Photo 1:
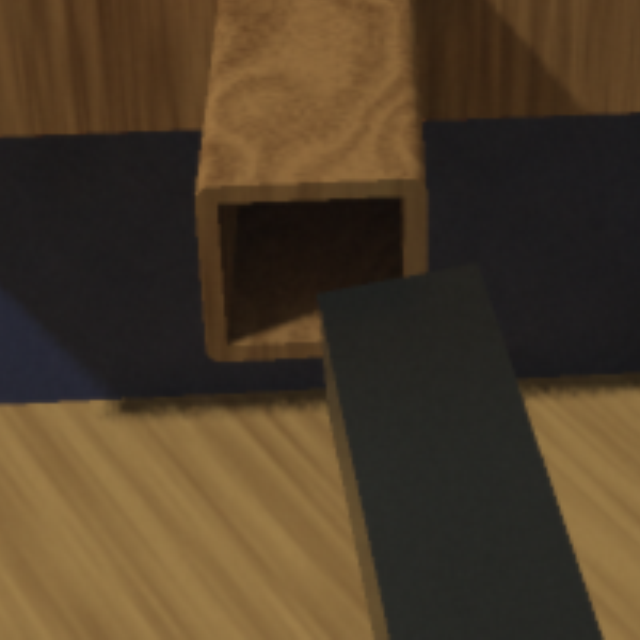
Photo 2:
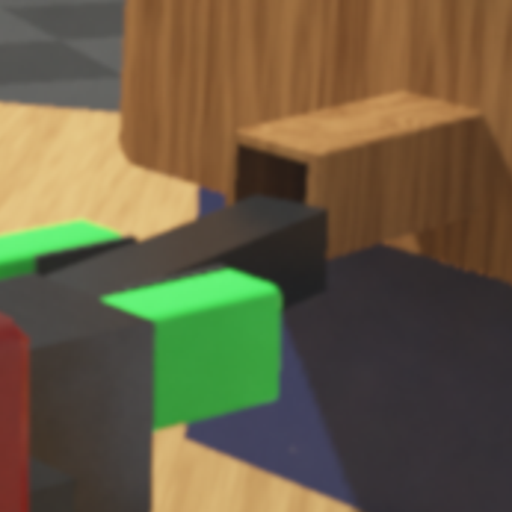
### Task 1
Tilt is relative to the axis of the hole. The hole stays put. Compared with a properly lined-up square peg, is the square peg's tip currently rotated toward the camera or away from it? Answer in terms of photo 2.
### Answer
The tip is rotated 8° away from the camera.

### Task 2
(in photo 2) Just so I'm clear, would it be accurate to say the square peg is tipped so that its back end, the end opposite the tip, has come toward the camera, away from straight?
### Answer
Yes

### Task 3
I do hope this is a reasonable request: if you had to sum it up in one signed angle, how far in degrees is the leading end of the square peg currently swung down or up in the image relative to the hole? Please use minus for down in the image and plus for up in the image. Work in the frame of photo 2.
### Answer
+4°

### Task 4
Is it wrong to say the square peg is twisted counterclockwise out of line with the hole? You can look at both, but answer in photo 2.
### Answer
No

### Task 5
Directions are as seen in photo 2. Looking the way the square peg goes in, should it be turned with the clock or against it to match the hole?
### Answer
With it

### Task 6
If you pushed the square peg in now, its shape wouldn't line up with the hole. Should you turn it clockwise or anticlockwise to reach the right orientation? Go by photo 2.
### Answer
Turn it clockwise.

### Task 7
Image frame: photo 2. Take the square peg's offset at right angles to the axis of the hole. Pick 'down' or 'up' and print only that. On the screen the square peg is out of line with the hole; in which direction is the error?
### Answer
down

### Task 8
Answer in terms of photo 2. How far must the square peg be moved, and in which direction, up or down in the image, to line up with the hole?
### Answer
6 mm up

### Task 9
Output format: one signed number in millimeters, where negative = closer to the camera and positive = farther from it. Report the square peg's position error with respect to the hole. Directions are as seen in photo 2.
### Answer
-3

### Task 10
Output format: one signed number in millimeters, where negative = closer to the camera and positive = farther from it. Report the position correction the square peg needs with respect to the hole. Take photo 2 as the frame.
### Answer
3
